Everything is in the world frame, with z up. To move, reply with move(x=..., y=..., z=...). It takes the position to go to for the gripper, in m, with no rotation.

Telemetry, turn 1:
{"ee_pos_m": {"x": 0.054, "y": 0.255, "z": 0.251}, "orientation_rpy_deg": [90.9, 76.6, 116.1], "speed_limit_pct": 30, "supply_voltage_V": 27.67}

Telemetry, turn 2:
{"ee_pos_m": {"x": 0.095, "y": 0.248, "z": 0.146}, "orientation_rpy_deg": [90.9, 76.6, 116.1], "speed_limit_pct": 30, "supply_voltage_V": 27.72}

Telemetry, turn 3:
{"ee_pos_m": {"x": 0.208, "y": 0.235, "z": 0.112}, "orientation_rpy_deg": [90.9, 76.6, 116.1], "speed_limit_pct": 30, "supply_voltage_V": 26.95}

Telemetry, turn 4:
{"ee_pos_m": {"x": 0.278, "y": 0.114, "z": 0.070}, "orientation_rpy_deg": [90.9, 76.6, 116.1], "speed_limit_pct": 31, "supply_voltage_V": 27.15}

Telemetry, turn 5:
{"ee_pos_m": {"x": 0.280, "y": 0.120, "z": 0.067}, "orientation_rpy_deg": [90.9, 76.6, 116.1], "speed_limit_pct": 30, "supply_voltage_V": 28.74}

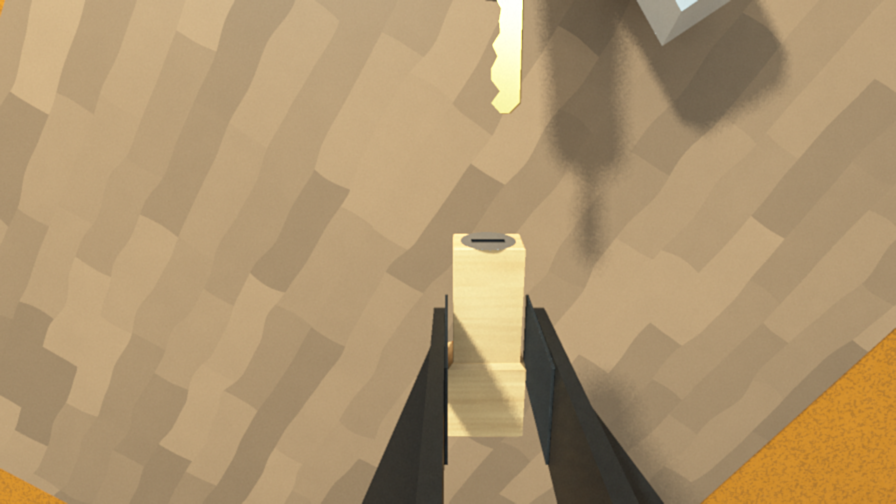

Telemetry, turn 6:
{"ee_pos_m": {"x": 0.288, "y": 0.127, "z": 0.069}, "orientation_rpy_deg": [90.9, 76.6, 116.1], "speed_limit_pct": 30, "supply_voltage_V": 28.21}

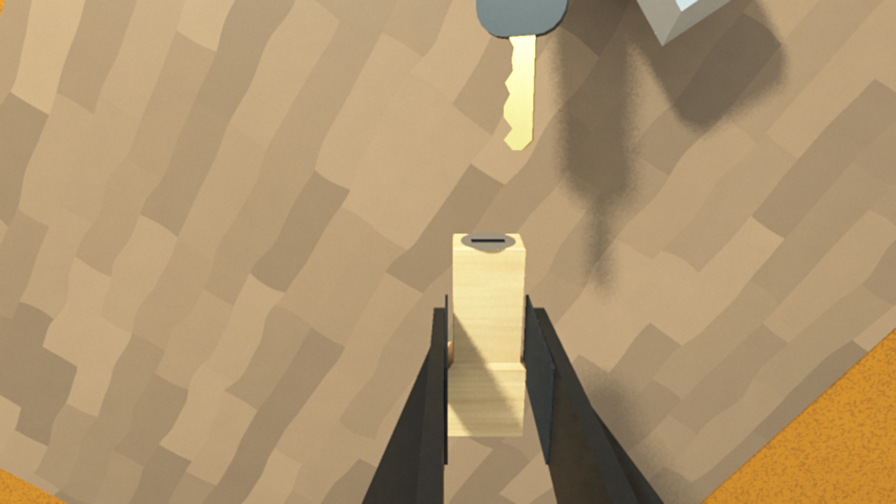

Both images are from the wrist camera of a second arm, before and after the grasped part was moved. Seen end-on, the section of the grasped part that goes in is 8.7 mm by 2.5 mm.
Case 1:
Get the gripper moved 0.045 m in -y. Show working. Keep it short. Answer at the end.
Now at {"x": 0.288, "y": 0.127, "z": 0.069}
Move by {"x": 0.000, "y": -0.045, "z": 0.000}
x: 0.288 + 0.000 = 0.288
y: 0.127 - 0.045 = 0.082
z: 0.069 + 0.000 = 0.069
Answer: move(x=0.288, y=0.082, z=0.069)
